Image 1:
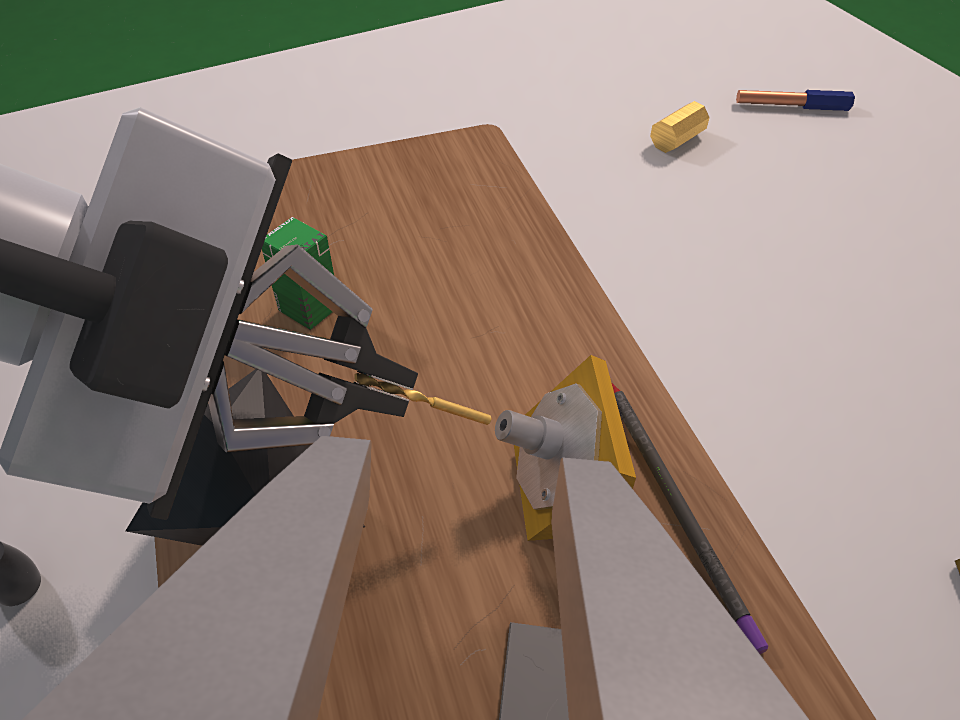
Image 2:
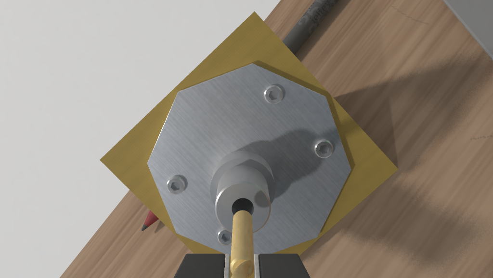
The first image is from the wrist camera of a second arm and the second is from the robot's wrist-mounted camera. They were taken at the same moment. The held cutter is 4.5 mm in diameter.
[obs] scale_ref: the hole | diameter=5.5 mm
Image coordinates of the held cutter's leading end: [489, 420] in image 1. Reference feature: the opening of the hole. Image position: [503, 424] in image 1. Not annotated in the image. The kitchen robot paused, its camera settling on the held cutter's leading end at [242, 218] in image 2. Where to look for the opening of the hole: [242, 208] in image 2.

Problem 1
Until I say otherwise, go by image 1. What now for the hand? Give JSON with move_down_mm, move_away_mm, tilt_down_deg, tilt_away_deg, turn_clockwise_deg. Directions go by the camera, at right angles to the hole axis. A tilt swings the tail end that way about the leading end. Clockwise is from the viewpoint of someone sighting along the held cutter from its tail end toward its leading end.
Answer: {"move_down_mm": 0.1, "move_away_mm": 0.0, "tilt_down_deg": 0, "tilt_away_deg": 0, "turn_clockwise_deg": 0}
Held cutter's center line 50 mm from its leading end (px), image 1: [385, 386]
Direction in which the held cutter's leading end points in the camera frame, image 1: [0.82, 0.30, 0.48]
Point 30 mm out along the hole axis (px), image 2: [243, 256]
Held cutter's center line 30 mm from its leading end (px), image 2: [242, 272]
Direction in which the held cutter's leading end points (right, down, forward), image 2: [0.00, -0.19, 0.98]
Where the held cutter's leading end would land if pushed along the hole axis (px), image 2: [242, 208]
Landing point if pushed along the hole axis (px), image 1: [503, 424]

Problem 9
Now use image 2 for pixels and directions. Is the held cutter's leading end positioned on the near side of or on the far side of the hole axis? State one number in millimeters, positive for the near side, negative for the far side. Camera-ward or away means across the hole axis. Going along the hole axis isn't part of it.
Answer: 0.0
